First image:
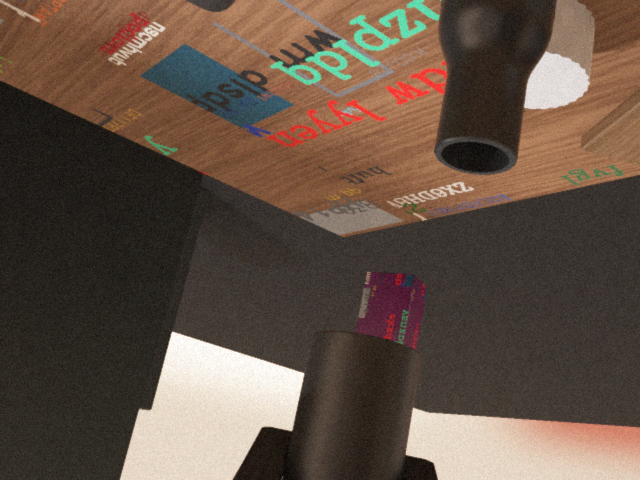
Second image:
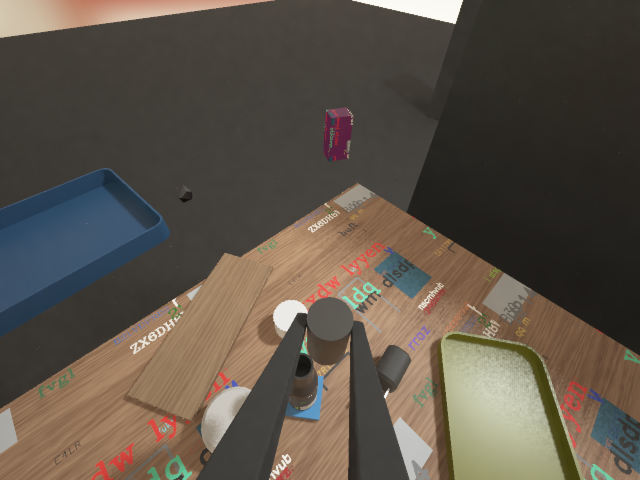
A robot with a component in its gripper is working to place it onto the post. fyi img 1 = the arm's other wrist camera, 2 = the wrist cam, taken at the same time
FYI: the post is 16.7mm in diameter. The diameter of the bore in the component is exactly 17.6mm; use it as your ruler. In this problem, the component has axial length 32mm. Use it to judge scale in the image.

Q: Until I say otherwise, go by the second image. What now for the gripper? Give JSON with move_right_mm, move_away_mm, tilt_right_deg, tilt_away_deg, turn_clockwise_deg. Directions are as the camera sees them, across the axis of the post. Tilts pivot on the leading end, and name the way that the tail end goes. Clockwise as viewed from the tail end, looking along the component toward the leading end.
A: {"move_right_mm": -14.5, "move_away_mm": 2.8, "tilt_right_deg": 0, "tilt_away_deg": 0, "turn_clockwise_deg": 0}
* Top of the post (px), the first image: (474, 157)
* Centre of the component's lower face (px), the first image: (366, 345)
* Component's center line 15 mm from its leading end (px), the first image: (351, 427)
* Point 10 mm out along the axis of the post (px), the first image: (468, 202)
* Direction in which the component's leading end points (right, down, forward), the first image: [0.20, -0.93, 0.31]
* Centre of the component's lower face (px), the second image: (326, 345)
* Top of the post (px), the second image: (300, 365)
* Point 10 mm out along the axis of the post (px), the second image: (300, 360)
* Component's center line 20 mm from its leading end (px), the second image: (328, 329)
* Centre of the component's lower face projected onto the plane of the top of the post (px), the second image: (323, 370)
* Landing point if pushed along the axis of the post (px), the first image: (403, 142)

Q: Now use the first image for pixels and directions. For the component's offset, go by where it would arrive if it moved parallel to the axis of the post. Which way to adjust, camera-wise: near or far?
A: Far.
